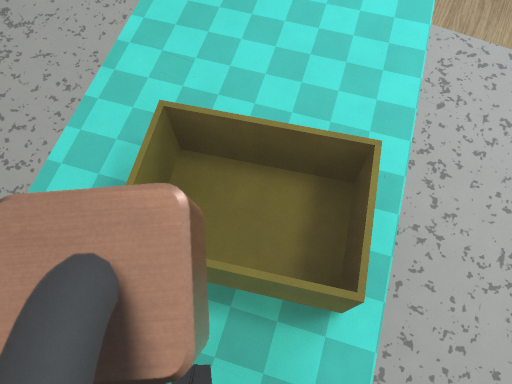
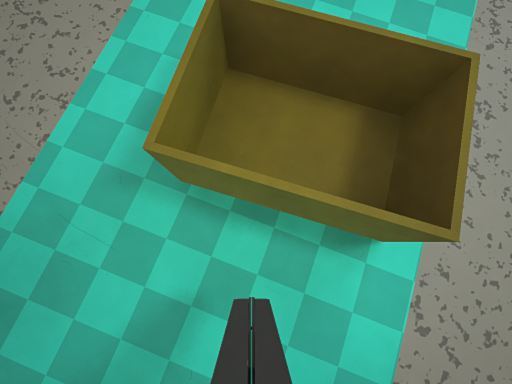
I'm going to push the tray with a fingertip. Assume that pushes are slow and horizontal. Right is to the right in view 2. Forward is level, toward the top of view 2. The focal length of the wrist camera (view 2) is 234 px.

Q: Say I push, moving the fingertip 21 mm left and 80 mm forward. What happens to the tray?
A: It slides, and turns clockwise by about 20° (seen from above).

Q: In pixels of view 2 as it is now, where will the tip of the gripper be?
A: (209, 131)

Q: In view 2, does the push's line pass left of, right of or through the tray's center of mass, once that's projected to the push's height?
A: Left of it

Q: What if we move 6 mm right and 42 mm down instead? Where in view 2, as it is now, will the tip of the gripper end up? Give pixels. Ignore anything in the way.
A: (261, 287)

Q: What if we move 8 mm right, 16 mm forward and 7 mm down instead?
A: (269, 264)

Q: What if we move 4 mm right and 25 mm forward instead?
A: (260, 246)

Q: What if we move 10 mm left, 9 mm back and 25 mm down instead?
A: (232, 312)

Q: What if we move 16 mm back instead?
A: (252, 348)

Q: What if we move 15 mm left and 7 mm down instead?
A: (218, 301)
